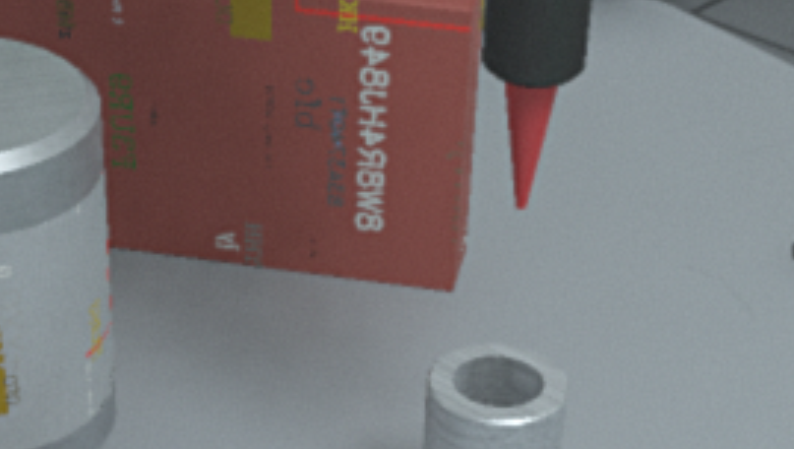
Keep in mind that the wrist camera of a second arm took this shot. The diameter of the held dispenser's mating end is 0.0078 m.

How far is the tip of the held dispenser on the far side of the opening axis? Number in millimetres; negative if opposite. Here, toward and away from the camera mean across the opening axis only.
0.2
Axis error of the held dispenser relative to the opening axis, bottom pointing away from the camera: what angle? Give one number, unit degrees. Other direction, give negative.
0
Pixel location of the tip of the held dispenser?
(520, 206)
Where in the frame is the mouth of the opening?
(498, 381)
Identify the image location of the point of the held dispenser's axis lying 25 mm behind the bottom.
(535, 33)
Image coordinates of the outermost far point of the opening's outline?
(500, 356)
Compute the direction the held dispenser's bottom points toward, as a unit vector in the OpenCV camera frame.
[-0.03, 0.77, 0.64]
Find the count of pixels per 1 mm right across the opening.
6.9
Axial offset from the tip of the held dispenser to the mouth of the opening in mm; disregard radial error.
28.3 mm
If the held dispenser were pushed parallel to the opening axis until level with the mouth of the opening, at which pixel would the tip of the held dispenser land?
(505, 380)
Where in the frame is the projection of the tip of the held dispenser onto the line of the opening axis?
(513, 206)
